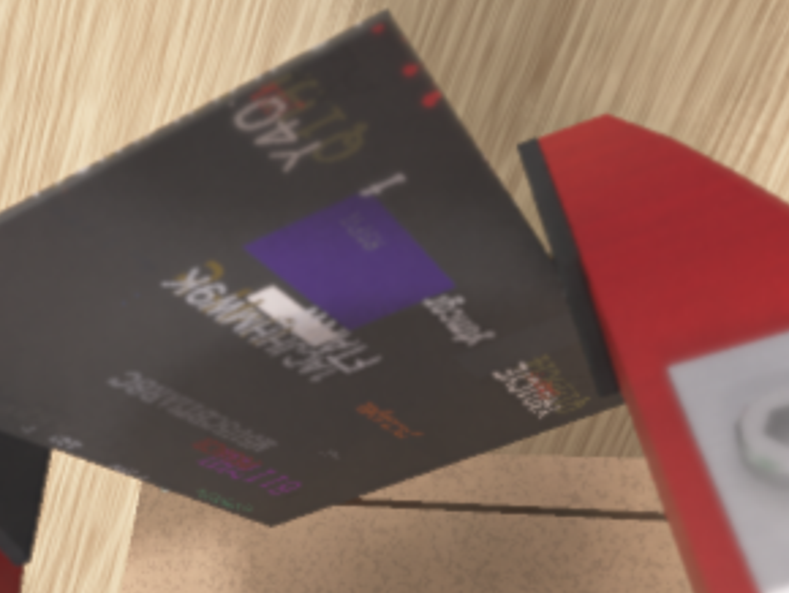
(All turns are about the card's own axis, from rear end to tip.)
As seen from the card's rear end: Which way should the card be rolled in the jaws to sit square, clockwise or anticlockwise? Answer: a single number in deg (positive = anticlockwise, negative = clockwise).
-1
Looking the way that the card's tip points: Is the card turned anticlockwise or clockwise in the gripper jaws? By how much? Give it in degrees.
Anticlockwise, 1°
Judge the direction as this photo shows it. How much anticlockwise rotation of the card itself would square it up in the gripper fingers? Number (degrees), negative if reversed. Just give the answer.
-1
